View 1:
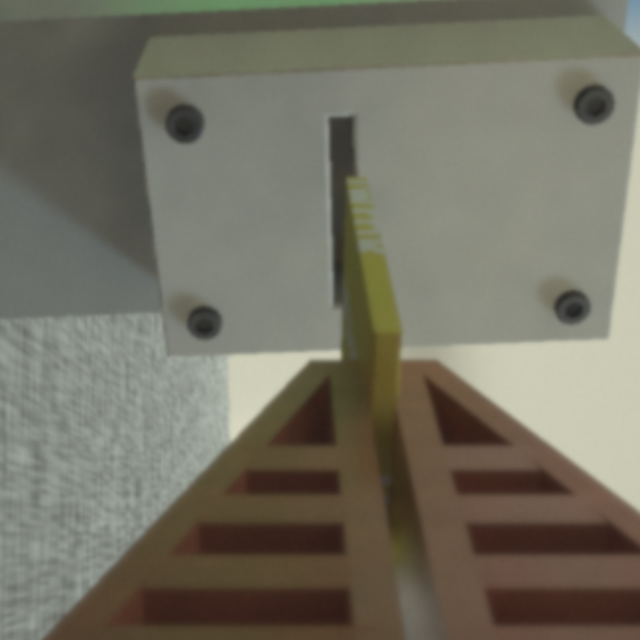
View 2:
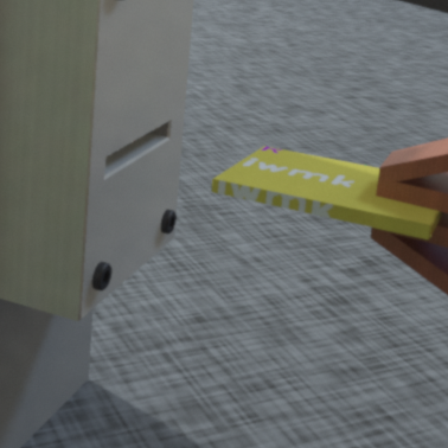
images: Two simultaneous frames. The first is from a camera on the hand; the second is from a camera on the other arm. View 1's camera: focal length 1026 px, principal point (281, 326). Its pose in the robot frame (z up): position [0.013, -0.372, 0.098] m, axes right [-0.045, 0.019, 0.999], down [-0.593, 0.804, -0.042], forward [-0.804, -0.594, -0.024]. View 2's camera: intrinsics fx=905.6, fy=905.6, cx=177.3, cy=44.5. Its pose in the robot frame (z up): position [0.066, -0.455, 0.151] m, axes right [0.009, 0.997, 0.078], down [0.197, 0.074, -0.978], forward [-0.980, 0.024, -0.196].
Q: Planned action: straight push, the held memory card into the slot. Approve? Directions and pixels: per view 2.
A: No. Turn the held memory card 3 degrees anticlockwise, as seen from its rear end. Then guide it straight in.
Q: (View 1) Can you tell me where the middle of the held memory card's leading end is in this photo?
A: (352, 282)
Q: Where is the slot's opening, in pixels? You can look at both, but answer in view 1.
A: (343, 216)
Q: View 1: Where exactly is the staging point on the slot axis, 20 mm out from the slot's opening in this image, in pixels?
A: (352, 294)
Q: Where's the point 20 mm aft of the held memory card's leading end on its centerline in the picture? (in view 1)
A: (368, 382)
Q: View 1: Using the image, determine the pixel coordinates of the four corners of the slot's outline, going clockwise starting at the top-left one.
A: (328, 117), (353, 116), (356, 305), (333, 306)
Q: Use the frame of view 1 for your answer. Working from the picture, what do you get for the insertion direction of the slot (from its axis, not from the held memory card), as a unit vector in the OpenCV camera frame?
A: [0.00, -0.50, 0.87]
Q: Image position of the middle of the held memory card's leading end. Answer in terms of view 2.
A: (238, 167)
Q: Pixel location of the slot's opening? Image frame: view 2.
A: (140, 147)
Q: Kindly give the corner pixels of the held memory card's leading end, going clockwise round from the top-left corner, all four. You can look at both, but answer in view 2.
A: (211, 178), (263, 145), (261, 157), (210, 191)
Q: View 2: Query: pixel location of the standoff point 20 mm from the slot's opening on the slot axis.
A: (253, 170)
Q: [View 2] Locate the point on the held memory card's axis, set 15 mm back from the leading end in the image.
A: (329, 185)
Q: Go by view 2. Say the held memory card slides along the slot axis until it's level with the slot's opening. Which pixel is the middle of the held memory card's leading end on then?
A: (140, 146)
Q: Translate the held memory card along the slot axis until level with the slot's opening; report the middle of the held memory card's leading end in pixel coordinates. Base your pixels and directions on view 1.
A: (344, 216)
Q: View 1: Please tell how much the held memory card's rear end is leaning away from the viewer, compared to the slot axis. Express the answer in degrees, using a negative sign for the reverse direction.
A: -1
